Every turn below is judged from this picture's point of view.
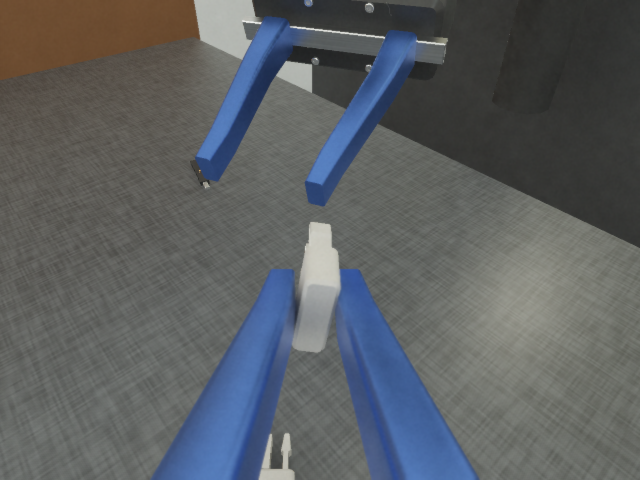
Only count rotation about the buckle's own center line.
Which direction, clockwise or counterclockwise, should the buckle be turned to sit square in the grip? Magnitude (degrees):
counterclockwise, 10°
